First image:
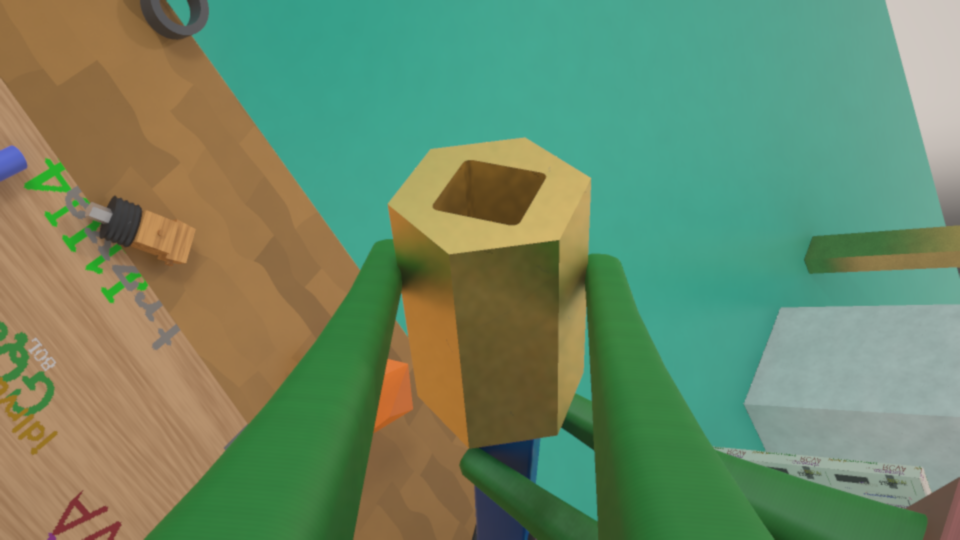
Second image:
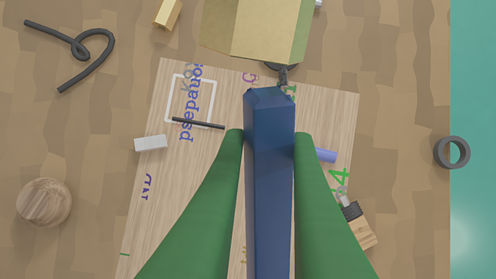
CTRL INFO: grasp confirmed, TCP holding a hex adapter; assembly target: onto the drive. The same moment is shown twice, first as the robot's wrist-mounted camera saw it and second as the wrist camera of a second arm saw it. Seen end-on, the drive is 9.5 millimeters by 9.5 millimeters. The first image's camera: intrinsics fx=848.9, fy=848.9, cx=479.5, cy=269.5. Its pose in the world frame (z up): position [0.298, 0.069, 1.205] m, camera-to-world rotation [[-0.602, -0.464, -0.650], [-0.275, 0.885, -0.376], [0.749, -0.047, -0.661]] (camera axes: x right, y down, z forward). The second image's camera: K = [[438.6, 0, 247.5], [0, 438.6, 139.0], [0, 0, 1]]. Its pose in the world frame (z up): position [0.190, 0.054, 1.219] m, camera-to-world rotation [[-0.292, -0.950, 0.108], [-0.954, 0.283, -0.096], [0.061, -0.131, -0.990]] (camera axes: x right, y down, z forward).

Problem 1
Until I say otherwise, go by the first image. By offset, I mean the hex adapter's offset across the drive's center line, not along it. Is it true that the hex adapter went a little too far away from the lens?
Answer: No
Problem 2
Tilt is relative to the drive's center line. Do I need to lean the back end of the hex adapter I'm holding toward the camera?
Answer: Yes.
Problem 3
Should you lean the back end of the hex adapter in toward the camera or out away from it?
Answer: toward
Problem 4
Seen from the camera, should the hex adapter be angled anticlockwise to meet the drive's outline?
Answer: Yes
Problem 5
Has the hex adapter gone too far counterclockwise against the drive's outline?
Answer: No
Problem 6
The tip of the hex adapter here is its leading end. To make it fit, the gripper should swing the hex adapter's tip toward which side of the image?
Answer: Left
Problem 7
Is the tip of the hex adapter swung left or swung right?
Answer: It's swung right.
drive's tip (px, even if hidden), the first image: (508, 391)
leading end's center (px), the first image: (501, 385)
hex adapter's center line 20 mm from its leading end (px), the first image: (494, 272)
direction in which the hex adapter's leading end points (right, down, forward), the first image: [0.05, 0.75, 0.66]
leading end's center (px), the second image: (251, 54)
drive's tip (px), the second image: (268, 91)
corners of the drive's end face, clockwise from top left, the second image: (246, 87), (279, 84), (291, 95), (256, 99)
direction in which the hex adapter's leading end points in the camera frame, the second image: [-0.17, 0.94, 0.30]
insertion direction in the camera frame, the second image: [0.02, 0.90, 0.44]
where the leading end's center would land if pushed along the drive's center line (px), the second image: (252, 92)
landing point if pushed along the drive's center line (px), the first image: (500, 413)
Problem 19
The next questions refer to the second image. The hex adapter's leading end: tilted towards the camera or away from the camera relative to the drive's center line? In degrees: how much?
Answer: 9° towards
